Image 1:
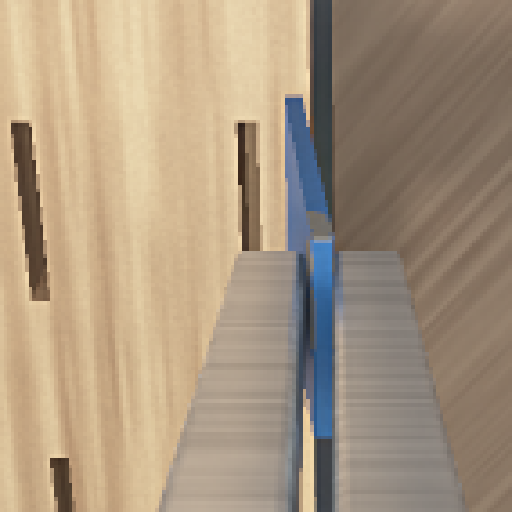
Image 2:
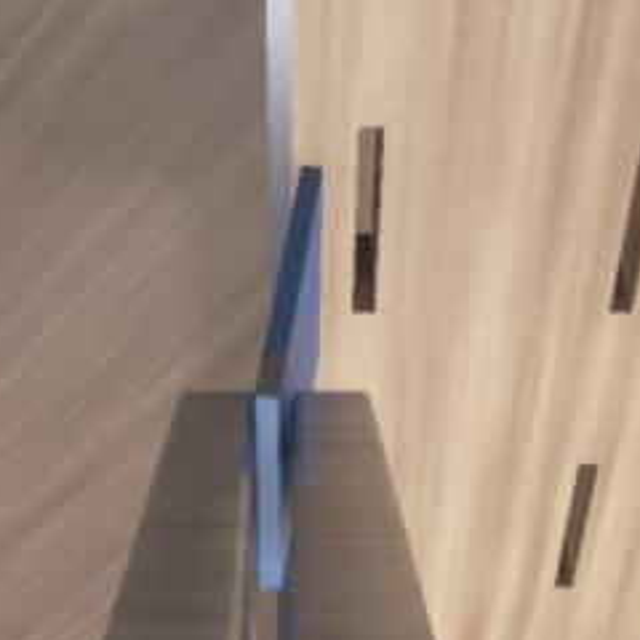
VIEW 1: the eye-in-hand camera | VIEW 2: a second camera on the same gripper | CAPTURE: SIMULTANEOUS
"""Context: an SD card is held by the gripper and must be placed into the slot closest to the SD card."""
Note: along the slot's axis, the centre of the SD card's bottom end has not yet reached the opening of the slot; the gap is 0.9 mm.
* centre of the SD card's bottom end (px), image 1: [294, 186]
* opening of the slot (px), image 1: [250, 214]
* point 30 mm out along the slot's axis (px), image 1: [231, 348]
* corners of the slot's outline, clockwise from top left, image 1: [236, 121], [257, 121], [262, 300], [243, 300]
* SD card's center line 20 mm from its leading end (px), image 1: [311, 277]
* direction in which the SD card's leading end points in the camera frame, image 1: [-0.12, -0.48, 0.87]
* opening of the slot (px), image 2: [367, 225]
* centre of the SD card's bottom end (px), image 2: [311, 262]
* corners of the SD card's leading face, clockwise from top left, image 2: [301, 164], [323, 165], [320, 351], [300, 350]
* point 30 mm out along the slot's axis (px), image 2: [378, 457]
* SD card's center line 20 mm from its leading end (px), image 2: [286, 400]
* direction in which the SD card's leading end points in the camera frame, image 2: [0.12, -0.65, 0.75]
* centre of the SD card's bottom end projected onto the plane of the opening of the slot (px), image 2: [311, 256]
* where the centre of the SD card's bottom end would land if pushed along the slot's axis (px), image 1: [294, 183]
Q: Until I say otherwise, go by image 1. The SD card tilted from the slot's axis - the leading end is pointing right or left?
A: left
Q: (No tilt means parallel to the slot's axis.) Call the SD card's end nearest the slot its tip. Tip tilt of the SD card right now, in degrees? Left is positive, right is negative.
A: +7°
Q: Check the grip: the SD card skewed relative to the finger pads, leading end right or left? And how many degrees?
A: 7 degrees left
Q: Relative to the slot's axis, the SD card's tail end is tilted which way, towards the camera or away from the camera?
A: away
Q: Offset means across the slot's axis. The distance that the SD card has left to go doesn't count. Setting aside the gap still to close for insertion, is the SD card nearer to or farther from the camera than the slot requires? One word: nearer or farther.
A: nearer
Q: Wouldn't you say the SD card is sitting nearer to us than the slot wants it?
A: Yes
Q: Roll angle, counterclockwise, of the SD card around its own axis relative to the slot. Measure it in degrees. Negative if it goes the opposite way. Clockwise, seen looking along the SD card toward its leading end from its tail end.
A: 0
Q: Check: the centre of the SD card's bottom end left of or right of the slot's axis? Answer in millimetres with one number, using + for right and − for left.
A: +5.0
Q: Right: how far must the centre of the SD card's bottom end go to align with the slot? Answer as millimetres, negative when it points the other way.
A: -5.0
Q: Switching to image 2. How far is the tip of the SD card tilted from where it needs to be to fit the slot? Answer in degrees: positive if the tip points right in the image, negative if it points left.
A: +7°
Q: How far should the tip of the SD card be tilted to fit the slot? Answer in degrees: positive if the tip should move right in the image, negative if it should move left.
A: -7°
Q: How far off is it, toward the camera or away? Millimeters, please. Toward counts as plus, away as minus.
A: -3.9 mm
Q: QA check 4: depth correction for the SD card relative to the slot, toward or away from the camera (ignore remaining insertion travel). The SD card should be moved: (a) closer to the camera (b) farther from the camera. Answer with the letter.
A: a
